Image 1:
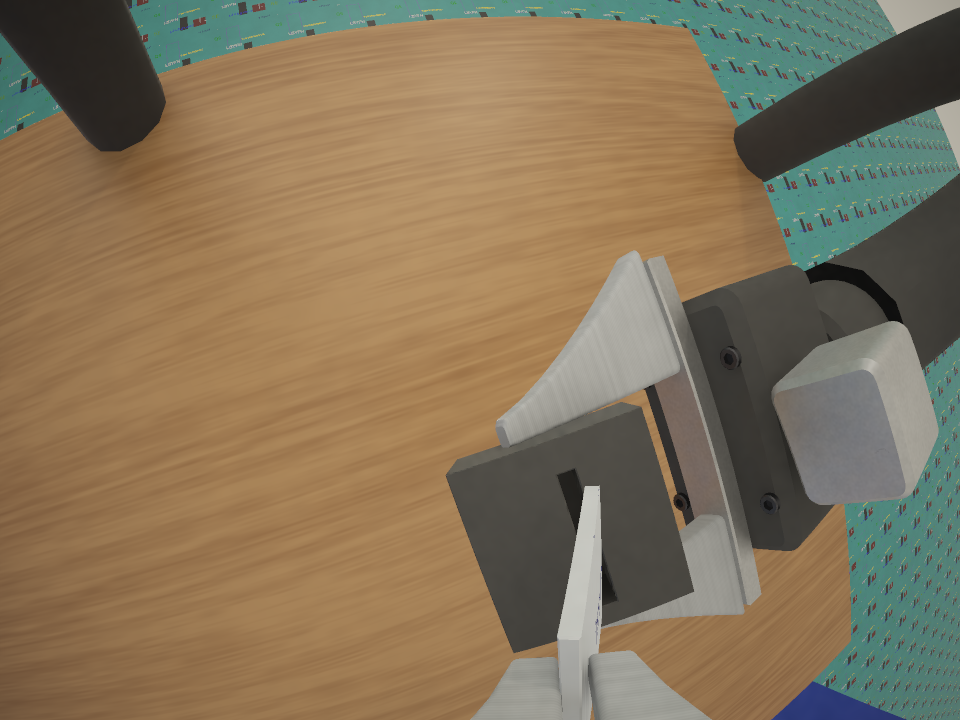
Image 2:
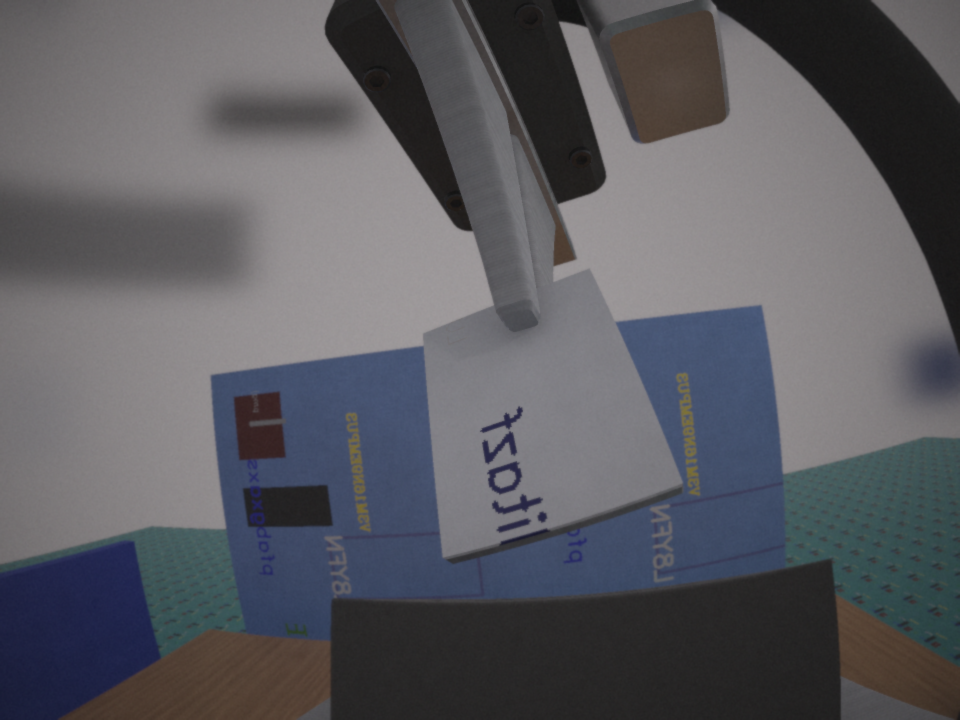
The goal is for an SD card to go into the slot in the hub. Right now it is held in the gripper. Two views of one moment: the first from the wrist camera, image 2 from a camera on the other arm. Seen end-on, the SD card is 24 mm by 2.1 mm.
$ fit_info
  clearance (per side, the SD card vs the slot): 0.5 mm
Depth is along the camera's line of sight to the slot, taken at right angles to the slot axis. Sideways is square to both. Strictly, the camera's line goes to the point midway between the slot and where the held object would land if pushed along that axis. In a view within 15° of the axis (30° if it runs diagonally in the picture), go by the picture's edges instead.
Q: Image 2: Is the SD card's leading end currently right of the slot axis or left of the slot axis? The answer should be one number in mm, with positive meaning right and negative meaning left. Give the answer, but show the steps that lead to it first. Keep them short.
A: Leading end at (562, 530), slot at (567, 596)
Gap along the axis ≈ 6.3 mm
Pushed straight in, it lands at (565, 596)
Its miss has a component of 1.8 px left
Scale that way ≈ 10.88 px/mm
Offset = 1.8 / 10.88 = 0.2 mm
Answer: -0.2

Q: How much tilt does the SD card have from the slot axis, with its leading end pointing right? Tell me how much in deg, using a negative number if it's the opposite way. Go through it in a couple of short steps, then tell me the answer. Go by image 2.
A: Leading end at (562, 530)
20 mm back along its center line: (524, 372)
If it were straight, that would be at (548, 343)
The difference has a component of 28.3 px left
At about 8.87 px/mm, that's 28.3 / 8.87 = 3.2 mm
Its tail end leans asin(3.2 / 20) = 9° that way, so its leading end points right
Answer: 9

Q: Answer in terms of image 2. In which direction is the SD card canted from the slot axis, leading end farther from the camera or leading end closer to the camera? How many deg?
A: Closer, 14°

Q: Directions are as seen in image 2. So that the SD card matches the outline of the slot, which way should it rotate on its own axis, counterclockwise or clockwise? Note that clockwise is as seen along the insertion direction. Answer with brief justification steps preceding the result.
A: Across its leading end, its midline runs from (447, 562) to (684, 489)
Matched to the slot, that would run from (437, 553) to (681, 502)
So it's rolled about 15° clockwise
Answer: Counterclockwise

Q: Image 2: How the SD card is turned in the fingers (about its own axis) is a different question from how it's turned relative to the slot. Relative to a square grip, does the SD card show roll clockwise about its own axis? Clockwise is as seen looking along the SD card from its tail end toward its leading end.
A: No
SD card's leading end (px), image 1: (594, 555)
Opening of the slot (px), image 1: (588, 541)
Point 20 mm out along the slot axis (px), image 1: (610, 591)
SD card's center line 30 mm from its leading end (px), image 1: (573, 706)
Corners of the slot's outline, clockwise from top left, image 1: (557, 475), (575, 469), (617, 601), (600, 607)
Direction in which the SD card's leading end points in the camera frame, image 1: [0.26, -0.19, 0.95]
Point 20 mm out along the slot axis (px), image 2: (555, 397)
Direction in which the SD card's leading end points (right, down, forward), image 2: [0.13, 0.73, -0.67]
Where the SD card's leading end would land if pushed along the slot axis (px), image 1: (589, 542)

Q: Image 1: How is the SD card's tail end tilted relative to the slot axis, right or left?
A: Left

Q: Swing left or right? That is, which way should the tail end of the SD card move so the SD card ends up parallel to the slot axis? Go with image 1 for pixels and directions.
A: Right
